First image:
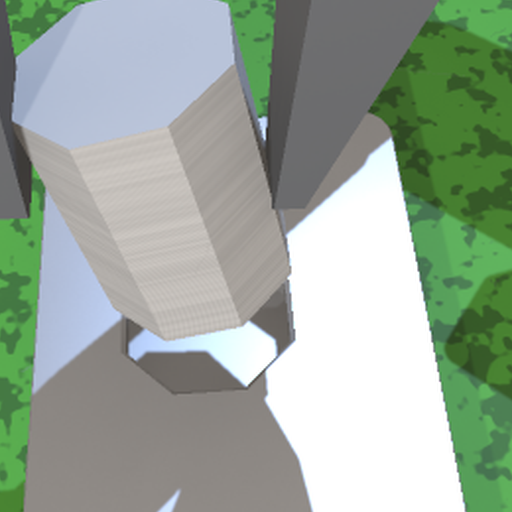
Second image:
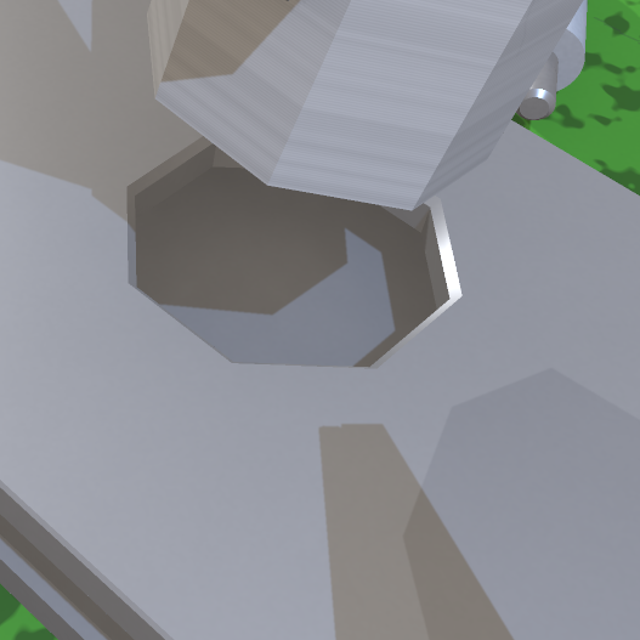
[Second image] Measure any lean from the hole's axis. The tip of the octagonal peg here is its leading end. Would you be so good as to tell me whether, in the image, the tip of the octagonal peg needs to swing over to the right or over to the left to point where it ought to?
It needs to swing 10° over to the right.
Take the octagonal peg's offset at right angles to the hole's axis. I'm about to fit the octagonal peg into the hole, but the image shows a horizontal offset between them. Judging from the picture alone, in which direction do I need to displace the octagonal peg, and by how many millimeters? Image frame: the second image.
Right, 1 mm.
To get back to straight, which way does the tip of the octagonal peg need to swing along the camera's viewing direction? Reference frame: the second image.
Away from the camera
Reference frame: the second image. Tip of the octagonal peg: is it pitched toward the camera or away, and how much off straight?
Toward, 6°
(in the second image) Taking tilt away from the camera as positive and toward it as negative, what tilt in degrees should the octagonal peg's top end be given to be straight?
-6°
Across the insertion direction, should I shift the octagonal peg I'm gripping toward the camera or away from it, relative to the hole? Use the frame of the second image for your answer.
I should shift it toward the camera.
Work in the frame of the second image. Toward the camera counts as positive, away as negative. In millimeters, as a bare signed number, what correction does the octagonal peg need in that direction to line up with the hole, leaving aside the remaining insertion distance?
1
